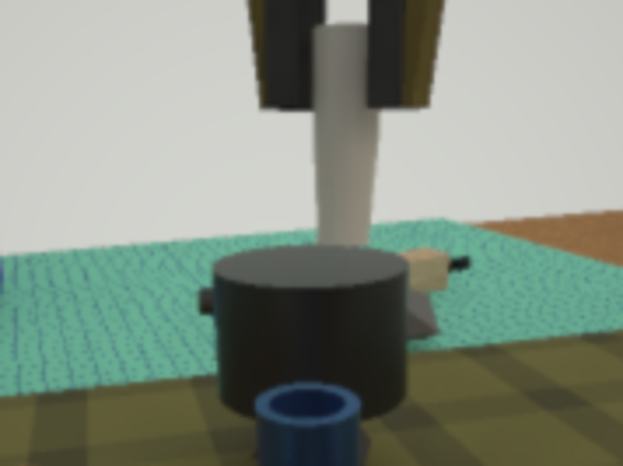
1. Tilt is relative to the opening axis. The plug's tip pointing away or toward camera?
toward

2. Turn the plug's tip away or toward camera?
away

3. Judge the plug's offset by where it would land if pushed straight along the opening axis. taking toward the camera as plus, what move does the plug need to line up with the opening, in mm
+22.7 mm

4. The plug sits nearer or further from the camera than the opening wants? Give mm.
Further, 22.7 mm.

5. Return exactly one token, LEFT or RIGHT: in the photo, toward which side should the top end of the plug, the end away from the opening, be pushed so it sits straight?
LEFT

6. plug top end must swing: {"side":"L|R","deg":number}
{"side":"L","deg":2}

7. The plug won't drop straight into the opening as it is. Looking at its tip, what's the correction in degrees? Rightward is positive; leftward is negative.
+2°

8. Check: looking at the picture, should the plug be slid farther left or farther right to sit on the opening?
Farther left

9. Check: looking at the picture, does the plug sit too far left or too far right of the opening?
Too far right

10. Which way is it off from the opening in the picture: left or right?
Right
